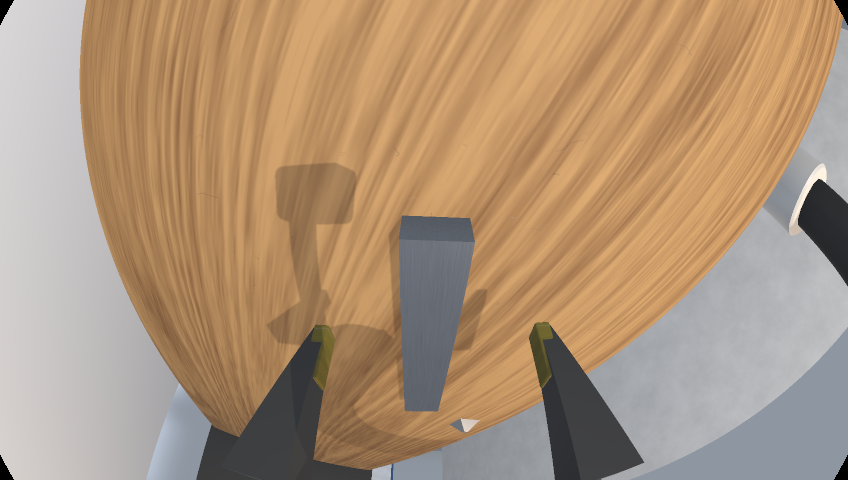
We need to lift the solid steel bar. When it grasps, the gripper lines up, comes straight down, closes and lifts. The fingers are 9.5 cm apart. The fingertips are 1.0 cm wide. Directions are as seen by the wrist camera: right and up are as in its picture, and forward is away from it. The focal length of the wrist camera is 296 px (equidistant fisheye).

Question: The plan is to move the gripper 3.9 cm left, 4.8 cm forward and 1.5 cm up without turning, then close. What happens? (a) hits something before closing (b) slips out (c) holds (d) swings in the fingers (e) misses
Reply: a
